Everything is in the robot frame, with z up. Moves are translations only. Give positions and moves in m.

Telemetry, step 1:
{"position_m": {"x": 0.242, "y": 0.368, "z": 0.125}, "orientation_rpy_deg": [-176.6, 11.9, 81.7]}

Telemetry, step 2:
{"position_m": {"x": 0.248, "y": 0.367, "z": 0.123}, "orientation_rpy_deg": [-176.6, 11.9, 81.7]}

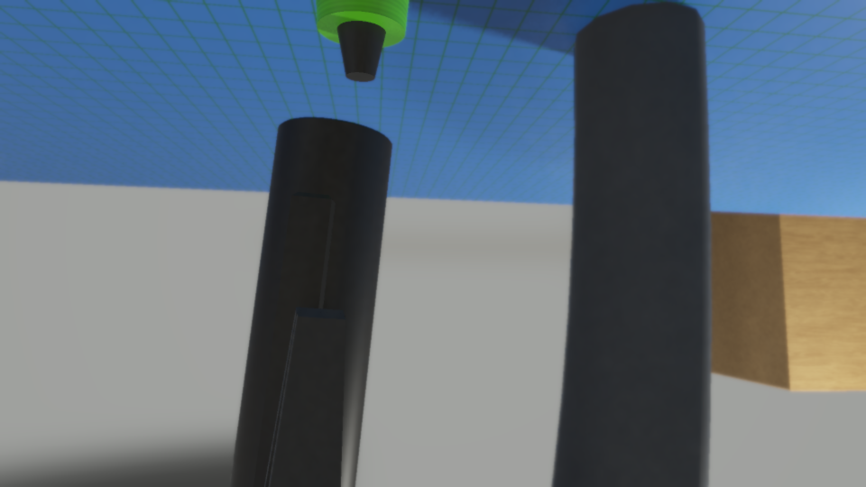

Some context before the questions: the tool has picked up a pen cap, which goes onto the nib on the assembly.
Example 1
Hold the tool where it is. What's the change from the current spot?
{"x": 0.000, "y": 0.000, "z": 0.000}
